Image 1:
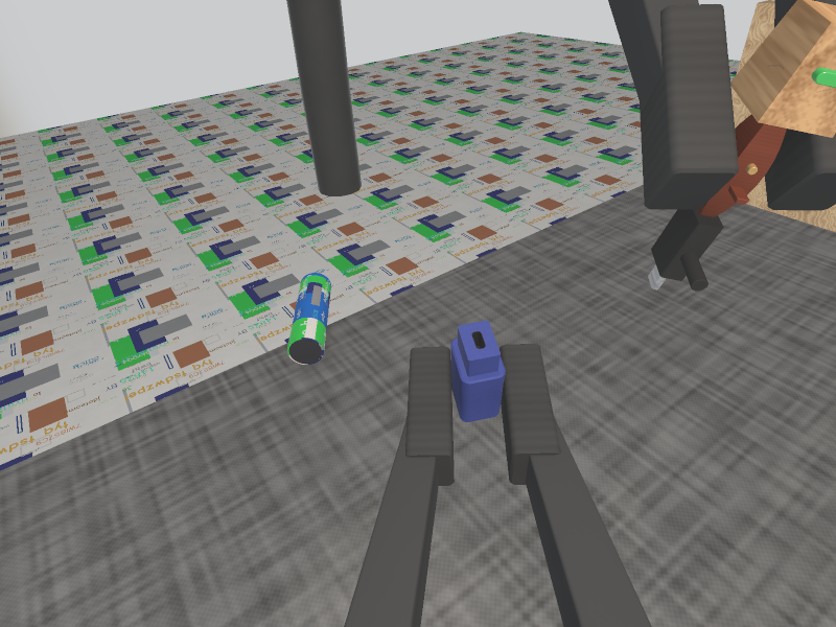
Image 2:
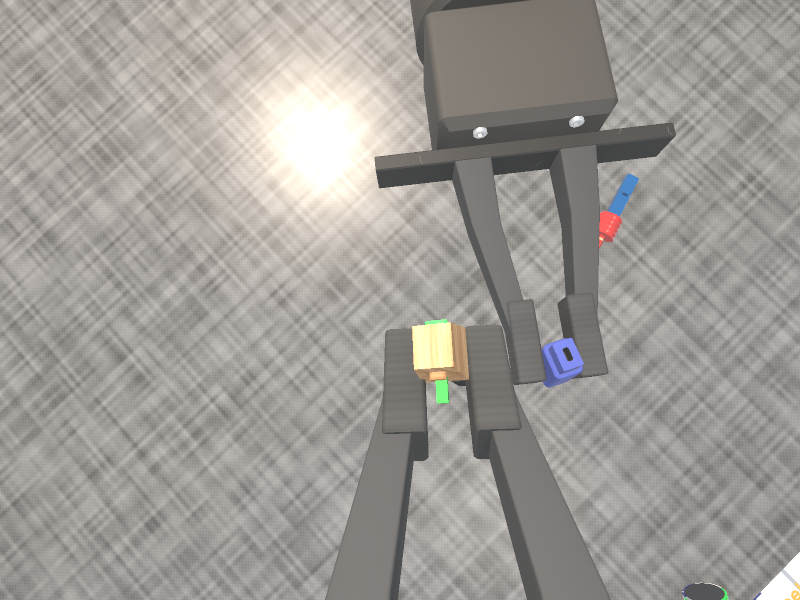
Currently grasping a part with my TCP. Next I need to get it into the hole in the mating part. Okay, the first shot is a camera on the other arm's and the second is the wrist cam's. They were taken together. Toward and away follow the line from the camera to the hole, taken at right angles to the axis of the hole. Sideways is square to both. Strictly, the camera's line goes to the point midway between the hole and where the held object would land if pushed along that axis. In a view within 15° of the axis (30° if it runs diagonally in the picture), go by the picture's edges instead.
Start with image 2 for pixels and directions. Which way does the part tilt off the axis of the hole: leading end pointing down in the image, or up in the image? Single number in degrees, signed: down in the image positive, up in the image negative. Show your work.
Leading end at x=467, y=373
30 mm back along its center line: x=448, y=358
If it were straight, that would be at x=474, y=349
The difference has a component of 7.4 px down in the image
At about 4.16 px/mm, that's 7.4 / 4.16 = 1.8 mm
Its tail end leans asin(1.8 / 30) = 3° that way, so its leading end points up in the image
=> -3

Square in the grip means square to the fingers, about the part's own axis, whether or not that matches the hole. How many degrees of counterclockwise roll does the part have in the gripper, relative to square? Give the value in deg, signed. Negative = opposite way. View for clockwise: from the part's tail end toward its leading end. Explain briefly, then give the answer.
Across its leading end, its midline runs from x=466, y=367 to x=467, y=380
Square in the fingers, that would run from x=467, y=367 to x=467, y=380
So it's rolled about 0°
=> 0

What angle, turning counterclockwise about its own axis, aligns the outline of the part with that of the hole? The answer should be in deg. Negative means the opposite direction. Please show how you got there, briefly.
Across its leading end, its midline runs from x=466, y=367 to x=467, y=380
Matched to the hole, that would run from x=465, y=367 to x=469, y=379
So it's rolled about 17° clockwise
=> 17

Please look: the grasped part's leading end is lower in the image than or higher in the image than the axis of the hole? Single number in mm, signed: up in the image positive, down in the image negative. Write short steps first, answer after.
Leading end at x=467, y=373, hole at x=567, y=354
Gap along the axis ≈ 11.4 mm
Pushed straight in, it lands at x=465, y=380
Its miss has a component of 24.6 px down in the image
Scale that way ≈ 3.14 px/mm
Offset = 24.6 / 3.14 = 7.8 mm
=> -7.8

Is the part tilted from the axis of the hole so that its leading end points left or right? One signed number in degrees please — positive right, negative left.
12
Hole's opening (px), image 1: x=478, y=339
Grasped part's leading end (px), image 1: x=652, y=282
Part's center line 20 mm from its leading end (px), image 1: x=714, y=197
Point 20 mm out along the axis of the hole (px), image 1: x=483, y=273
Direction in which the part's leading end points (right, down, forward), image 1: [-0.16, 0.65, 0.74]
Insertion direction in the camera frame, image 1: [0.05, 0.63, 0.77]
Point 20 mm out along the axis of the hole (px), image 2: x=585, y=338
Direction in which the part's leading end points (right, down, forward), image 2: [0.28, 0.26, 0.92]
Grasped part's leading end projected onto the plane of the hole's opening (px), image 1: x=636, y=319
